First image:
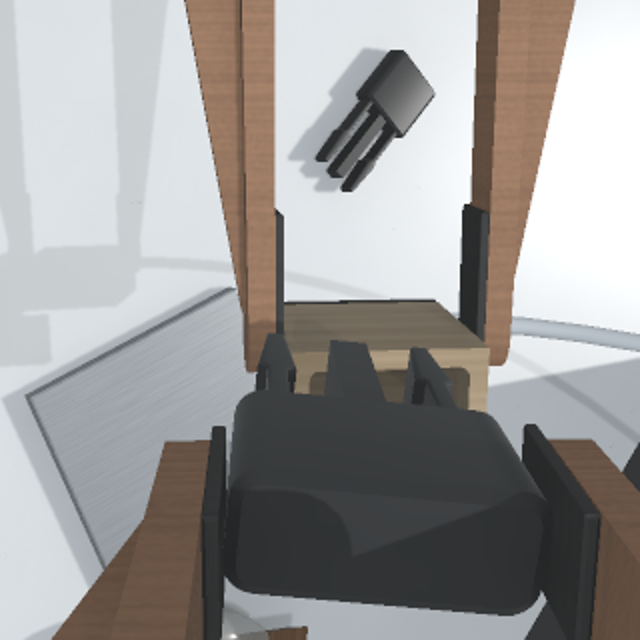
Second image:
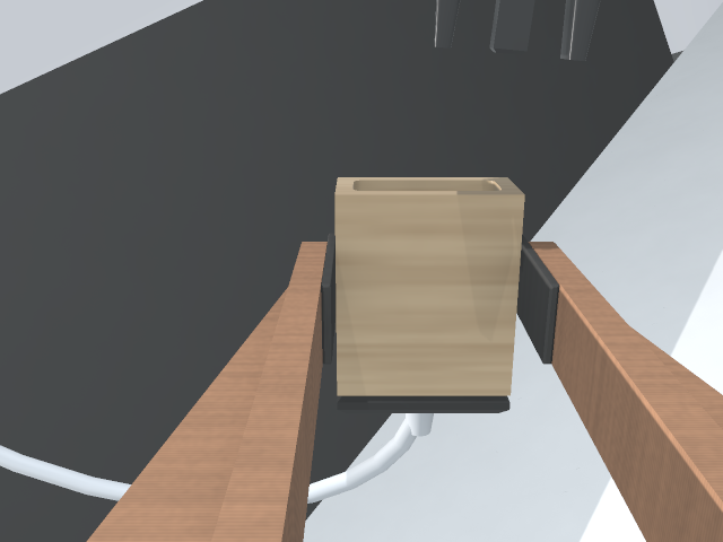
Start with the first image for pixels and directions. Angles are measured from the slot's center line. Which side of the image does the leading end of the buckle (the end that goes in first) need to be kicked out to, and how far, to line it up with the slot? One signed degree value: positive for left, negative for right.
5°
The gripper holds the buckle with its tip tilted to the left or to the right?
The tip is tilted to the right.
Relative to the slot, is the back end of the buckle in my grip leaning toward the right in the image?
No
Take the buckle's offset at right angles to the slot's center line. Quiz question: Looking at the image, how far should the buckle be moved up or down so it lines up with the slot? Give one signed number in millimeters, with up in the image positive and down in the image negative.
-8.6 mm
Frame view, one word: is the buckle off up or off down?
up
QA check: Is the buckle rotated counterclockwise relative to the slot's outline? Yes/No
No
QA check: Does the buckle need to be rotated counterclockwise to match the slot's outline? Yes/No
Yes
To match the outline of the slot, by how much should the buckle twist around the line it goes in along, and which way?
Anticlockwise, 6°.
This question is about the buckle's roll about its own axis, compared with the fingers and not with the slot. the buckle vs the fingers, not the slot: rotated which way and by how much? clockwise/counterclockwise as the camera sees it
clockwise, 6°
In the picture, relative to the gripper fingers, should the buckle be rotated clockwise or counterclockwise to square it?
It should be rotated counterclockwise.
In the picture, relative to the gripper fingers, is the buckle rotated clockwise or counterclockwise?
It's rotated clockwise.
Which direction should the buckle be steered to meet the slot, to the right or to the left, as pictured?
It should be steered to the right.
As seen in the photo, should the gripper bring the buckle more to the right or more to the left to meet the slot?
It should bring it more to the right.
